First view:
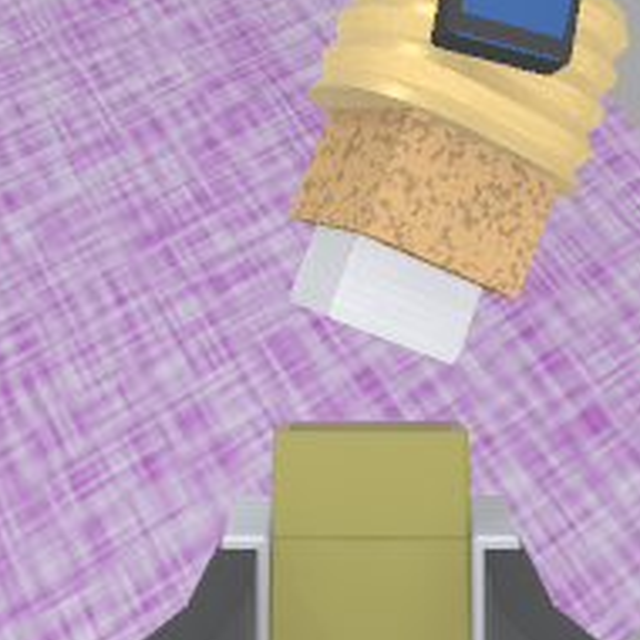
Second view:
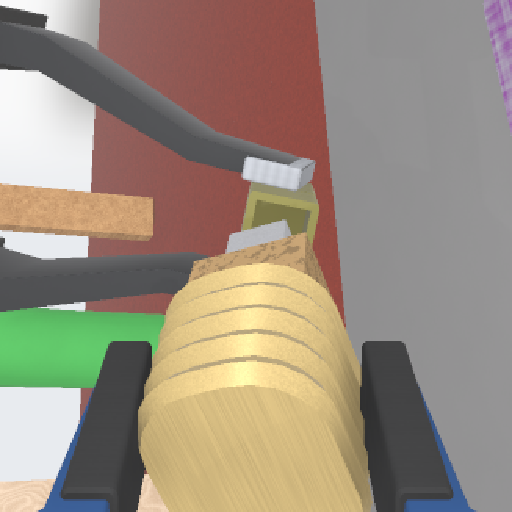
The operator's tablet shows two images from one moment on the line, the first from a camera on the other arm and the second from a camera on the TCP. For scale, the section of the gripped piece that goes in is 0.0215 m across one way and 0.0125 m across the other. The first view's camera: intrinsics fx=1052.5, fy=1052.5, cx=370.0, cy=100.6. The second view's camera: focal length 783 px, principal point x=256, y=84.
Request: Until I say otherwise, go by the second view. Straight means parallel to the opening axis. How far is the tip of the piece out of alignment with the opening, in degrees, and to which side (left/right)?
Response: 4 degrees, right
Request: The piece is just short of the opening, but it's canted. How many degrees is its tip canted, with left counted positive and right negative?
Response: -4°
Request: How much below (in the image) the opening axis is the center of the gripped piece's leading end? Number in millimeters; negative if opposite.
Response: 0.0
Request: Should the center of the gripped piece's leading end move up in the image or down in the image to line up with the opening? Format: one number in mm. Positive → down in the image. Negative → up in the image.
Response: 0.0
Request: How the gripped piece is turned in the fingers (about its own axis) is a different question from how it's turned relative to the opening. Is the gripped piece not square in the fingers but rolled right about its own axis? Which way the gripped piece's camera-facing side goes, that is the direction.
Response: no
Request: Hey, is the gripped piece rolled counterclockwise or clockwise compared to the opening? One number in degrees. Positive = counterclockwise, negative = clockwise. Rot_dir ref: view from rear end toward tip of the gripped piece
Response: 31
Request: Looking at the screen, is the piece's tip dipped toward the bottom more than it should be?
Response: No
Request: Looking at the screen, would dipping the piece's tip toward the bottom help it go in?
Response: Yes
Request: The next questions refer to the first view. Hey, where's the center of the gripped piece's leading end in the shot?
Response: x=370, y=333
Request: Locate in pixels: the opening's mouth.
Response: x=370, y=426
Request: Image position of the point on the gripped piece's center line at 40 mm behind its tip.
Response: x=468, y=71
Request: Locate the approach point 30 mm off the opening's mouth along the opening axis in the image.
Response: x=370, y=206
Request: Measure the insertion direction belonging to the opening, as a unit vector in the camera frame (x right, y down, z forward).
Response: [0.00, 0.98, -0.21]
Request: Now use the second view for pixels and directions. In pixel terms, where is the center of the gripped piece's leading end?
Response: x=274, y=265
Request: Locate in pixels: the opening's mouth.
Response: x=274, y=251
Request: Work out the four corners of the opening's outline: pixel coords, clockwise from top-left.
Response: x=256, y=199, x=310, y=210, x=292, y=302, x=238, y=291
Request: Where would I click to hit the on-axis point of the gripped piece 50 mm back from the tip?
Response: x=255, y=457
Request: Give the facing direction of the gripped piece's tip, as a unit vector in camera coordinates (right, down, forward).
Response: [0.08, -0.38, 0.92]
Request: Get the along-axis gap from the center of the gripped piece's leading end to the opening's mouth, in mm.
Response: 12.4 mm
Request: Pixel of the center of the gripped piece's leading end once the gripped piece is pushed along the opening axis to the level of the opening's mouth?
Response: x=274, y=251
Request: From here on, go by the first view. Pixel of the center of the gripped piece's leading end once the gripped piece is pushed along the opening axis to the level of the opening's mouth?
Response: x=370, y=426
